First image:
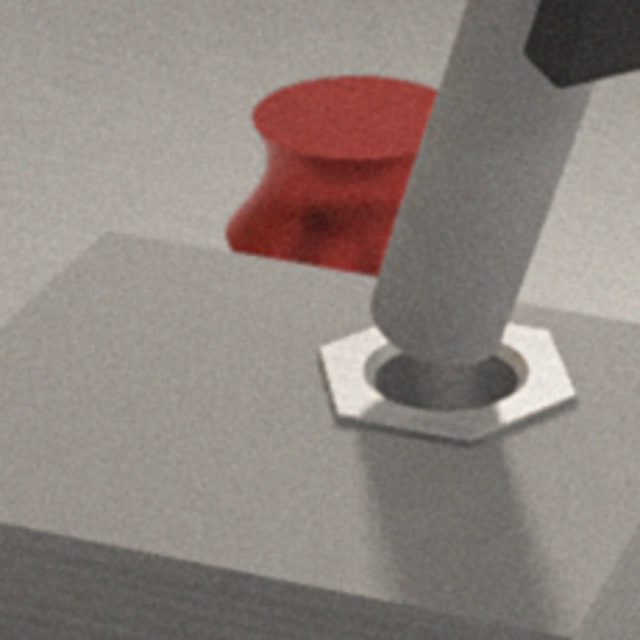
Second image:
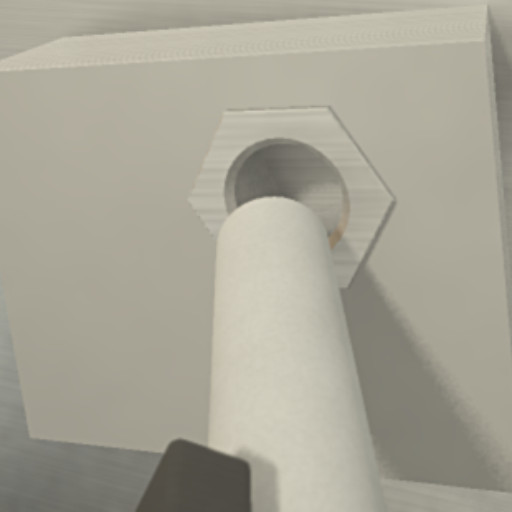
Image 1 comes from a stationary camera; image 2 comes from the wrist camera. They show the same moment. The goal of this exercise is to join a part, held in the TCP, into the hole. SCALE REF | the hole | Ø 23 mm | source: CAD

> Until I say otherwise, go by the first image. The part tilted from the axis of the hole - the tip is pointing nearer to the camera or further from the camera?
Further

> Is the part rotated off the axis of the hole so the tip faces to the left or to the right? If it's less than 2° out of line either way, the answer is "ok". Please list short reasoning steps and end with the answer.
Tip at (436, 318)
50 mm back along its center line: (523, 66)
If it were straight, that would be at (439, 17)
The difference has a component of 83.9 px to the right
At about 6.86 px/mm, that's 83.9 / 6.86 = 12.2 mm
Its tail end leans asin(12.2 / 50) = 14° that way, so its tip points to the left
Final answer: Left

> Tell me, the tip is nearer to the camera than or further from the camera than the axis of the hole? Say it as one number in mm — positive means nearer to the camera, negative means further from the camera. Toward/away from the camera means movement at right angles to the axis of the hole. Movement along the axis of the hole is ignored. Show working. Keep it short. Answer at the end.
The first image: tip at (436, 318), hole at (446, 370)
The second image: tip at (272, 247), hole at (285, 200)
Let g be the gap along the axis, d the offset away from the first image's camera, and s the offset to the right in the first image
s ≈ -1.6 mm
In the first image it looks 8.0 mm out along the axis: 0.88 g + 0.48 d = 8.0
In the second image it looks 2.9 mm across the axis (right is positive): -0.85 d + 0.53 s = 2.9
Solving: g = 11.5 mm, d = -4.4 mm
Final answer: 4.4
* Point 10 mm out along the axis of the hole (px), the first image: (446, 314)
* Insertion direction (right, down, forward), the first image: [-0.04, 0.89, 0.45]
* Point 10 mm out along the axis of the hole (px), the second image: (271, 221)
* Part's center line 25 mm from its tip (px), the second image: (280, 335)
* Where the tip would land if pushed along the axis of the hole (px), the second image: (288, 222)
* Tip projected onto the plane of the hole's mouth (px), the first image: (436, 383)

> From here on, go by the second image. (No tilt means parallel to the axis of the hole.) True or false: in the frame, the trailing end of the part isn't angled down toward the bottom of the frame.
False

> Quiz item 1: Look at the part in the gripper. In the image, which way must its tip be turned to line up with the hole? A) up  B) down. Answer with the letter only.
B

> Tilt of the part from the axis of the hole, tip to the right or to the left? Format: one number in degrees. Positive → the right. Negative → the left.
-19
